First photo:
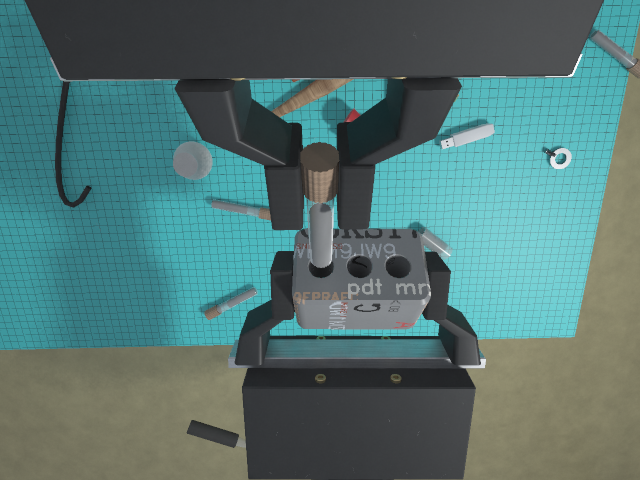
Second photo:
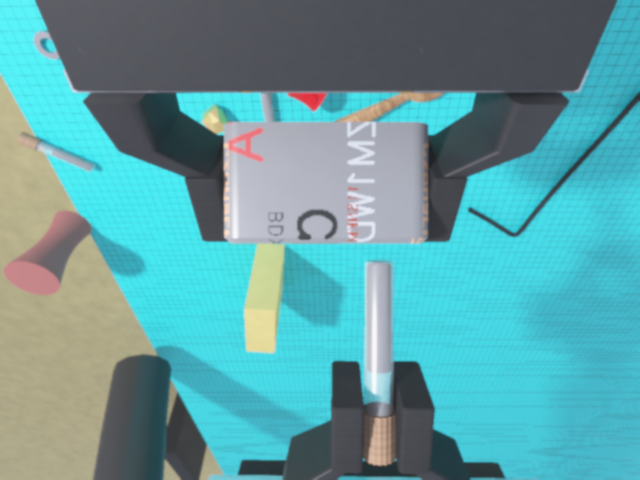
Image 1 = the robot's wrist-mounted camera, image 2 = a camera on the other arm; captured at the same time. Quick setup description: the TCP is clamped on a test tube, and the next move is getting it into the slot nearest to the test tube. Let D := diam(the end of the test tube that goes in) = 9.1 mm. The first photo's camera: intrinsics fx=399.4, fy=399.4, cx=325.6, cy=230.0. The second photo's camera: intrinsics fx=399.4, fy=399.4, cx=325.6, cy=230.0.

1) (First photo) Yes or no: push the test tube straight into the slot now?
Yes. It's lined up and straight, so slide it straight in.
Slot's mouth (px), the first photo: (321, 265)
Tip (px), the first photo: (321, 258)
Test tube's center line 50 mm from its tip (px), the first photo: (320, 183)
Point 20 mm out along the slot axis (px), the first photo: (320, 242)
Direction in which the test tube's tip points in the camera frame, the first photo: [0.00, 0.52, 0.85]
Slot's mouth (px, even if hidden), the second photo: (379, 240)
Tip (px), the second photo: (379, 261)
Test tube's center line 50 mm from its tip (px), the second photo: (378, 417)
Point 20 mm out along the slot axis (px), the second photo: (379, 304)
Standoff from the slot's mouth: 6.5 mm
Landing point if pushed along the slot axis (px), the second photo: (379, 240)
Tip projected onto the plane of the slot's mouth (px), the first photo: (321, 265)
